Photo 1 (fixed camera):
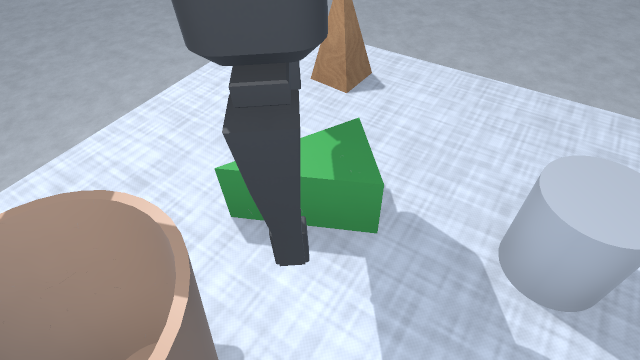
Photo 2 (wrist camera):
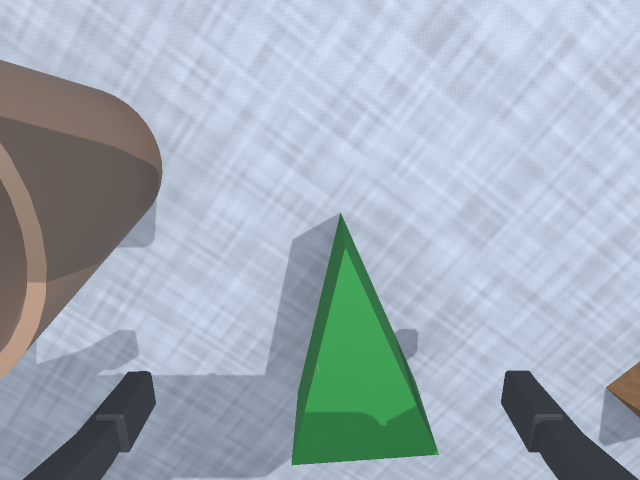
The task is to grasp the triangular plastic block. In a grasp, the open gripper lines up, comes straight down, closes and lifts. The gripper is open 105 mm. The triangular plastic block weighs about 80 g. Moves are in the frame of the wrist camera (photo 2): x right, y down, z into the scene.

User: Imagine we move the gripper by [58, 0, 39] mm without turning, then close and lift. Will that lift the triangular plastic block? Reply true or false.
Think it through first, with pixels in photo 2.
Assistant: Open fingertips: [339, 352] and [608, 351]
Their height above the table: 16 mm
Way in: a finger hits the triangular plastic block at [340, 381].
Answer: false

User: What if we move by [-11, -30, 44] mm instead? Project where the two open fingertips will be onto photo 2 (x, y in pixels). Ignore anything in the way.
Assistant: [170, 276] and [429, 274]

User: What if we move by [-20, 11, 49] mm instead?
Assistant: [151, 374] and [403, 373]

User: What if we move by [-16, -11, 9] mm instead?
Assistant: [115, 344] and [440, 343]

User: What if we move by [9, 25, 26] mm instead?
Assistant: [207, 431] and [496, 431]

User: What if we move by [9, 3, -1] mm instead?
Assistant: [183, 399] and [533, 398]

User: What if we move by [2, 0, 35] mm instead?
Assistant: [194, 356] and [468, 355]
